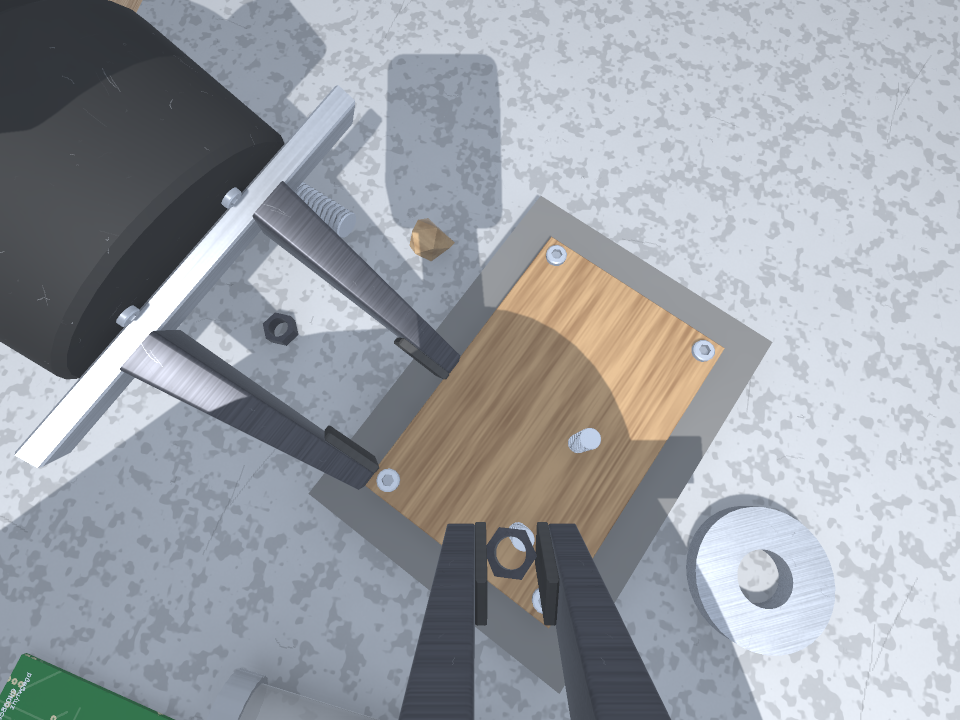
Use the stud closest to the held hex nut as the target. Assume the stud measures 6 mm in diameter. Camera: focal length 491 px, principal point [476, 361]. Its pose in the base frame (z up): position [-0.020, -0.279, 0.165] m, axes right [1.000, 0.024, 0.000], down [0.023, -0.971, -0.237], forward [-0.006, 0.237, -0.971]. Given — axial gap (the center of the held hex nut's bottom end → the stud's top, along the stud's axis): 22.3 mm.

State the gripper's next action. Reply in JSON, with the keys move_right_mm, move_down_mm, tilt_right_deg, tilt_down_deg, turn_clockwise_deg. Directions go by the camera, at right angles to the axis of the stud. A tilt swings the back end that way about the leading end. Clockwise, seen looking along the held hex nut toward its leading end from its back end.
{"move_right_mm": 4.7, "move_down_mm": -0.3, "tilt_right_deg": 7, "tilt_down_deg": 7, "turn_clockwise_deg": 0}
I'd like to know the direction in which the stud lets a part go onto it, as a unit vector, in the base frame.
[0.00, 0.00, -1.00]
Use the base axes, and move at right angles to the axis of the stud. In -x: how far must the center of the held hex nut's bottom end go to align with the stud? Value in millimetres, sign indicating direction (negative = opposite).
-5
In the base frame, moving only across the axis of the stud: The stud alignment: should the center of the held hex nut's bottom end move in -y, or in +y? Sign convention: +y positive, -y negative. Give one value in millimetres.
0
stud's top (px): [523, 539]
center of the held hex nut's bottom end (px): [511, 552]
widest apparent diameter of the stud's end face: 24 px
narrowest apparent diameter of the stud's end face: 22 px
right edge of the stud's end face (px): [534, 539]
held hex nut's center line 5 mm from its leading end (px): [510, 552]
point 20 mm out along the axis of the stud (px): [531, 549]
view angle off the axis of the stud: 8°
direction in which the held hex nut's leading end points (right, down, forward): [0.12, 0.36, 0.93]
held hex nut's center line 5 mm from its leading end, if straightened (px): [513, 556]
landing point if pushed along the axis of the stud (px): [505, 540]
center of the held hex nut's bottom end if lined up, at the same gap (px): [532, 551]
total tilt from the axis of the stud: 10°
